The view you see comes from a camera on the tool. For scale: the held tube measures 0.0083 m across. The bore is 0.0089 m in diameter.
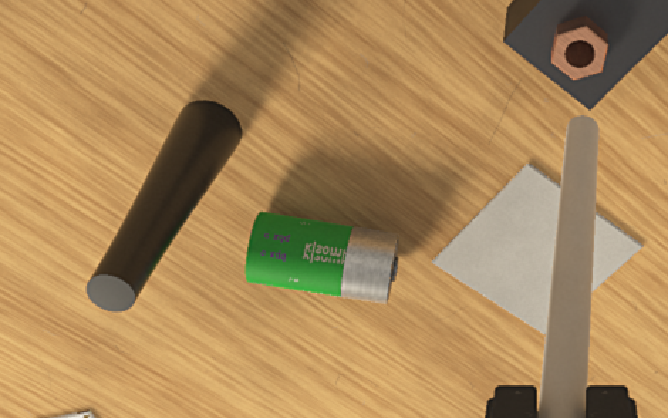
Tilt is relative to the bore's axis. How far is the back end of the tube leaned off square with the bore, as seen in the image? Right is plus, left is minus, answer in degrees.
-3°
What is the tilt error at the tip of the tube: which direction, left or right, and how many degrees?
Right, 3°
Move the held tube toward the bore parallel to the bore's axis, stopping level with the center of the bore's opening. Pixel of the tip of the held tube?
(579, 53)
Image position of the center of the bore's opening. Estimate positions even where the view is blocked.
(579, 54)
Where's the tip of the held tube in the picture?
(582, 129)
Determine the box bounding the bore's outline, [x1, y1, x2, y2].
[564, 40, 595, 68]
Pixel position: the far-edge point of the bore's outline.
(580, 68)
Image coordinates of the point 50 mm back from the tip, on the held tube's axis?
(574, 247)
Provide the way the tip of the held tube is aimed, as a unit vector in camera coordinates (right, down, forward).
[0.05, -0.58, 0.81]
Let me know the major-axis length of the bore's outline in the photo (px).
31 px
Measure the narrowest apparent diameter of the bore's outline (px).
28 px
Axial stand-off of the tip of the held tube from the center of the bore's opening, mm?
45 mm
